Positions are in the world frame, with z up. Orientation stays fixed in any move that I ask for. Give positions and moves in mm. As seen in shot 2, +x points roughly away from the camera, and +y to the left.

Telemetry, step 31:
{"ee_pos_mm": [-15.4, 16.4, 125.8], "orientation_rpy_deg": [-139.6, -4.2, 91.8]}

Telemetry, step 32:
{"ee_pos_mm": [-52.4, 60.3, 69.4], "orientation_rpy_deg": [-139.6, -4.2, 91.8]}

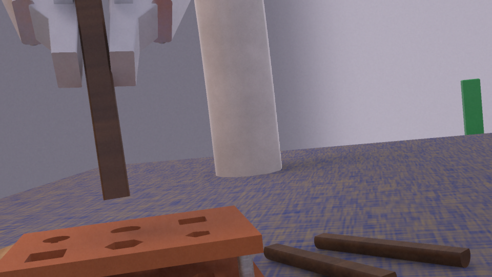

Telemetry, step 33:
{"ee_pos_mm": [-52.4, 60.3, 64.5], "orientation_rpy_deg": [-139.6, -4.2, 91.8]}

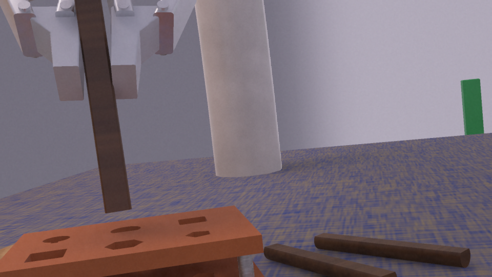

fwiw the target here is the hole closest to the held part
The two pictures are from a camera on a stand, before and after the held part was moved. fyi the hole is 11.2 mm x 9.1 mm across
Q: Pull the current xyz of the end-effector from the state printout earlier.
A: [-52.4, 60.3, 64.5]
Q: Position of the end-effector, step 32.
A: [-52.4, 60.3, 69.4]
